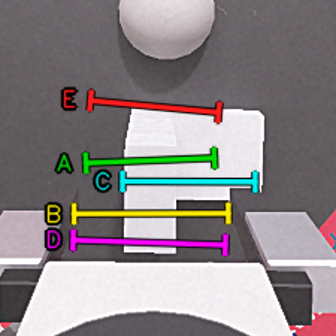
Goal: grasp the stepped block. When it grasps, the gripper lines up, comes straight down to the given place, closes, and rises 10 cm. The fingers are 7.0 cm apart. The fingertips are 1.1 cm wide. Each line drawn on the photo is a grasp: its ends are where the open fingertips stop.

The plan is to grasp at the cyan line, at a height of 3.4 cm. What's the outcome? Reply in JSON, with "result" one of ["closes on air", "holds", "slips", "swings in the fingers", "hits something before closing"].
{"result": "holds"}
